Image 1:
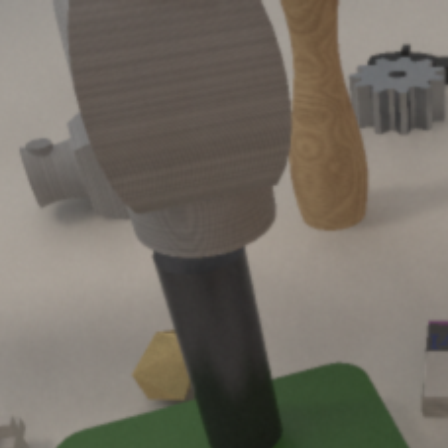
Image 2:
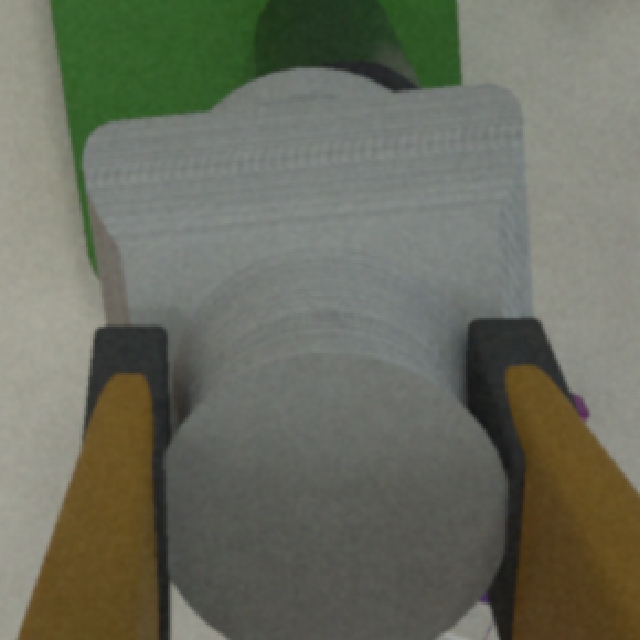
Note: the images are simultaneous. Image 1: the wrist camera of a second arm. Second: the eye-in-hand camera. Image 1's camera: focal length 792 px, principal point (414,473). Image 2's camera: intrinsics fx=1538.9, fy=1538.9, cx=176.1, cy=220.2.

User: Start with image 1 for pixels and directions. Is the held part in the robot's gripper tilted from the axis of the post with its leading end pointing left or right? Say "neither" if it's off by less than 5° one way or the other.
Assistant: neither

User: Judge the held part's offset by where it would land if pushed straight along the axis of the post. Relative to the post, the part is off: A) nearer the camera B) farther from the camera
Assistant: A

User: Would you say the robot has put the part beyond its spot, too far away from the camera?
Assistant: No

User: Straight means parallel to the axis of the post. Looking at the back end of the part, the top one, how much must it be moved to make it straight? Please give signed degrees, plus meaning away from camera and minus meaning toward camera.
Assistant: +2°

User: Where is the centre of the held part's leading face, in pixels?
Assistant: (206,219)

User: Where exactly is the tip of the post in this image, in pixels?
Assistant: (198,249)

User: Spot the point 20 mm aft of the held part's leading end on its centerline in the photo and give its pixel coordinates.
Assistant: (186,136)

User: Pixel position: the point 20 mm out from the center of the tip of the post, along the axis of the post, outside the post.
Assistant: (179,172)

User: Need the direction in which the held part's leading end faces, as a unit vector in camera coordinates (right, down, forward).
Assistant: [0.02, 0.67, 0.74]

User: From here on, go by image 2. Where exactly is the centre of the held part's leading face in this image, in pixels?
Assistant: (310,200)

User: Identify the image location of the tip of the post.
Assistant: (350,147)

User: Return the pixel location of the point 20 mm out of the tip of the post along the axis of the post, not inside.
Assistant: (362,194)

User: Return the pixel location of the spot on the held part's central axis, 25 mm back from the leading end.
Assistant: (315,272)

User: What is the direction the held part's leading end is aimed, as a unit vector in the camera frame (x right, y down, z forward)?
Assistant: [0.06, -0.33, 0.94]

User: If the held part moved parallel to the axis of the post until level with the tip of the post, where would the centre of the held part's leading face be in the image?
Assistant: (306,174)

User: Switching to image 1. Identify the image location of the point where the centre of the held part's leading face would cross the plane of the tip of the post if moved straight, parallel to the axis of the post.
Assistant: (215,258)

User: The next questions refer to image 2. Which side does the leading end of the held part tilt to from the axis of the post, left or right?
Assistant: right
